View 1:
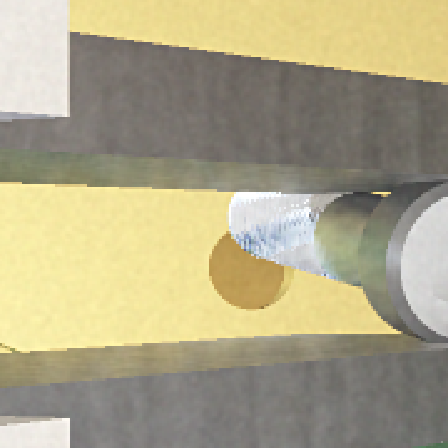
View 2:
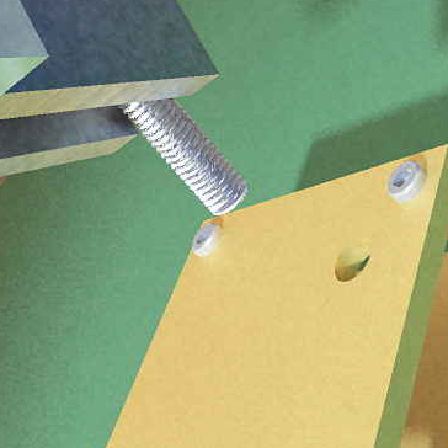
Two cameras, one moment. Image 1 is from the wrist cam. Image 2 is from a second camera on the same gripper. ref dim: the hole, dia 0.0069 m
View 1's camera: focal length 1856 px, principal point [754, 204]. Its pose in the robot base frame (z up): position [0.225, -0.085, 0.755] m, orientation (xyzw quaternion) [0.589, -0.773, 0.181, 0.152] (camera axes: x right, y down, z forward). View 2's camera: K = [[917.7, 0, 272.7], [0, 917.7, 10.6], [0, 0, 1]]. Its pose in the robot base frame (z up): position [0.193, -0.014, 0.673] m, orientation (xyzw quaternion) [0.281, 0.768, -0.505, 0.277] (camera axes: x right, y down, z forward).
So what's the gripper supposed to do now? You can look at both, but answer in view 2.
Tilt the held bolt's rear end 10 degrees down in the image, pivoting on its tip. Shift the held bolt 0.0036 m up in the image and 0.0014 m farther from the camera. Then push it straight in.
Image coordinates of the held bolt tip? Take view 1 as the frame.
[267, 216]
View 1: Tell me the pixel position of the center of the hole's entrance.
[251, 267]
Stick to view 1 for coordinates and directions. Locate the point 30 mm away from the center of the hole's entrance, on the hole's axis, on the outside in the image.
[344, 235]
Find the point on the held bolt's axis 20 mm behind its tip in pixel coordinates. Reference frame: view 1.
[363, 239]
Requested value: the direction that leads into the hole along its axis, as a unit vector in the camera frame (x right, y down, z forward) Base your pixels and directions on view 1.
[-0.45, 0.10, 0.89]
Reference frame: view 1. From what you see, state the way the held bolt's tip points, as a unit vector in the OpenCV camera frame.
[-0.52, -0.07, 0.85]
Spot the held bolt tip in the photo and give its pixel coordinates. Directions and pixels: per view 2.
[230, 198]
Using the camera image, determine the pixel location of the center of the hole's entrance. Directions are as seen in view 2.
[352, 259]
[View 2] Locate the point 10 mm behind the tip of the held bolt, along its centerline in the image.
[182, 144]
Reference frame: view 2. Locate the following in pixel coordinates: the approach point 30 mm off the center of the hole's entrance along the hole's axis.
[192, 133]
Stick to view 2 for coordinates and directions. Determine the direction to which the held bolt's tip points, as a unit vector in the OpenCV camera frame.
[0.58, 0.75, 0.32]
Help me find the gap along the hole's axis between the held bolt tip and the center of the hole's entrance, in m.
0.0210
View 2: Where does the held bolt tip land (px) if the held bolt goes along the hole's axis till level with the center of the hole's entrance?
[342, 284]
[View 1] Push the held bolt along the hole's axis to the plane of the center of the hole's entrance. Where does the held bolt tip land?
[212, 240]
